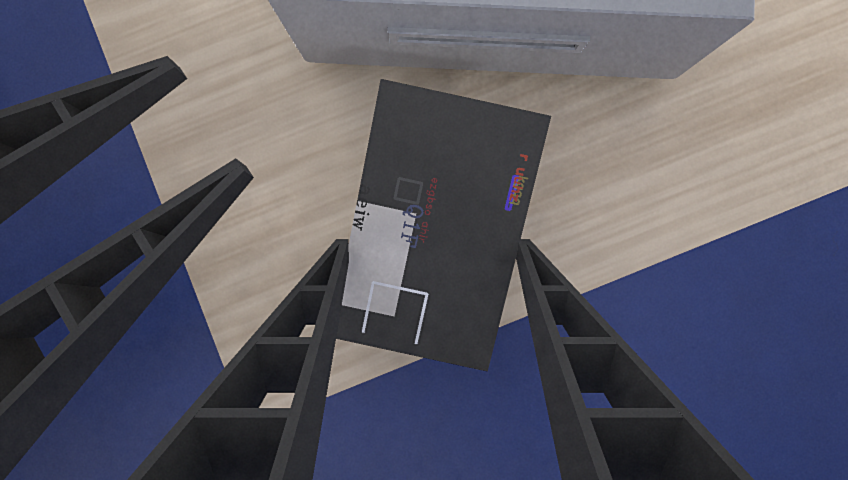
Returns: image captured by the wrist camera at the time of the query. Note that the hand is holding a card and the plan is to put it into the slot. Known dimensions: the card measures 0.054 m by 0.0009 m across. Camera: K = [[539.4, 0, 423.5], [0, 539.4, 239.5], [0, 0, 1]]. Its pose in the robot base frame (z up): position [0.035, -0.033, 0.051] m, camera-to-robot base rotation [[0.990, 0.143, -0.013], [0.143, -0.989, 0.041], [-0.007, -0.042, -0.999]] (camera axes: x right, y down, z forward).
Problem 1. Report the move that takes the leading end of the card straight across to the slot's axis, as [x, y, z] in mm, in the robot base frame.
[5.9, 0.6, -3.4]
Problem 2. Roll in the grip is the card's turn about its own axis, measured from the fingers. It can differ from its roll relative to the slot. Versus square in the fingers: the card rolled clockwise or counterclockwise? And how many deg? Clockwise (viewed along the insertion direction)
Counterclockwise, 2.1°
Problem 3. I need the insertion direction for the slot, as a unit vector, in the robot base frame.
[-0.09, 1.00, 0.00]
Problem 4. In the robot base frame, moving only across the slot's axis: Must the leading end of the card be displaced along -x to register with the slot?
No
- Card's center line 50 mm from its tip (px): (431, 252)
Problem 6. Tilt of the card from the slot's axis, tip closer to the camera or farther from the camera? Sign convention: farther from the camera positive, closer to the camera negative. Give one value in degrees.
-11.7
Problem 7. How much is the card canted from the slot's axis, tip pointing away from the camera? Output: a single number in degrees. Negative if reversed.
-11.7
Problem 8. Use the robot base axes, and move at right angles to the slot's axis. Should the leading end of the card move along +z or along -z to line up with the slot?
-z
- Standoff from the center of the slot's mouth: 18.6 mm
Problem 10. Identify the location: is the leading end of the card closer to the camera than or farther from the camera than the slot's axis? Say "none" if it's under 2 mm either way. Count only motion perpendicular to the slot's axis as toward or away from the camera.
Closer
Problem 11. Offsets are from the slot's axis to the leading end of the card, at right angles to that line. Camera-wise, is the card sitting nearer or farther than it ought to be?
nearer
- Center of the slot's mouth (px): (486, 43)
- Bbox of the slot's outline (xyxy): [398, 37, 576, 49]
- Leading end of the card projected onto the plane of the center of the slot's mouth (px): (468, 38)
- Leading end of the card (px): (466, 97)
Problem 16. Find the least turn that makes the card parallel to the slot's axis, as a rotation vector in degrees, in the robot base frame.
[-12, -1, 9]
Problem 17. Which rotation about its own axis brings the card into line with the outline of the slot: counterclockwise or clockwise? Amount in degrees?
0.0°
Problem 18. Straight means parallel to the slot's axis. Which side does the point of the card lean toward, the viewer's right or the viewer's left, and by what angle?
The viewer's right, 10.3°
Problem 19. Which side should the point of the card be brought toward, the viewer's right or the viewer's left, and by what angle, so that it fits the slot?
The viewer's left, 10.3°
